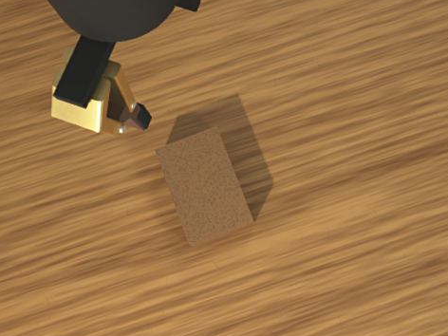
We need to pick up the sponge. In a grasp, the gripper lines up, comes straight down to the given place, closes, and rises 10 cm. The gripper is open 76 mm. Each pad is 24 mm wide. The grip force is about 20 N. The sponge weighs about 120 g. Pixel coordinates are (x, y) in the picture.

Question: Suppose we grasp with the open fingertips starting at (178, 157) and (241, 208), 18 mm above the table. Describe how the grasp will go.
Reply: A finger hits the sponge on the way in.
